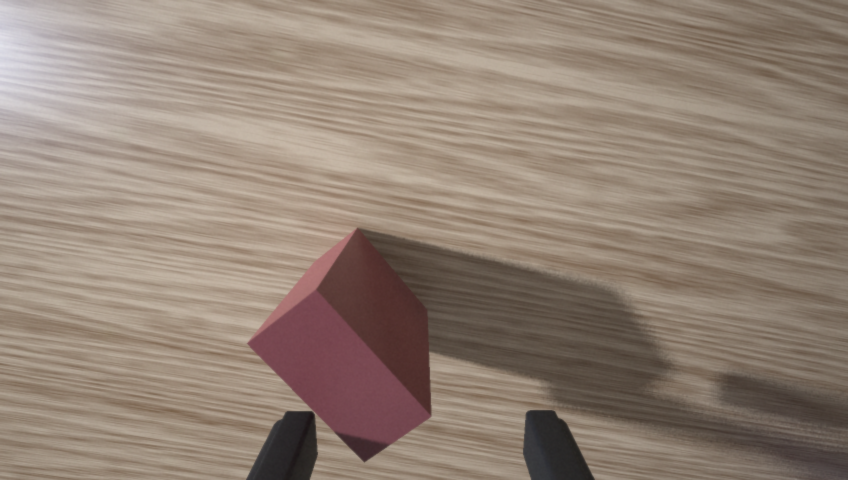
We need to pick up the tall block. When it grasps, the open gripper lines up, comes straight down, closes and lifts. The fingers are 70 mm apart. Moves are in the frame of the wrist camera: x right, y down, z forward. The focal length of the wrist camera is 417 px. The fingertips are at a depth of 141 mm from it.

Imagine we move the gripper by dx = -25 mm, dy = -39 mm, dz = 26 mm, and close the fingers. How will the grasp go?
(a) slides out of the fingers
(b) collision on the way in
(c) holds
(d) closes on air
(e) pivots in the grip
c

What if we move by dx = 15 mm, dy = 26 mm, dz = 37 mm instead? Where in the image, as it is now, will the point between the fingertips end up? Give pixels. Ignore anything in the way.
(457, 455)

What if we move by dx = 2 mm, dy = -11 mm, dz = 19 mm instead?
(426, 382)
